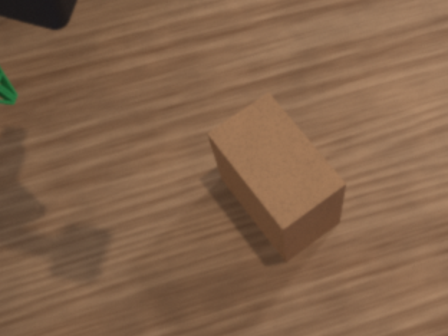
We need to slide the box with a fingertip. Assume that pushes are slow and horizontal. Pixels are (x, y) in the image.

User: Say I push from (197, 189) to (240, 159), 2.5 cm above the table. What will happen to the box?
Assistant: It slides, and turns clockwise by about 15° (seen from above).
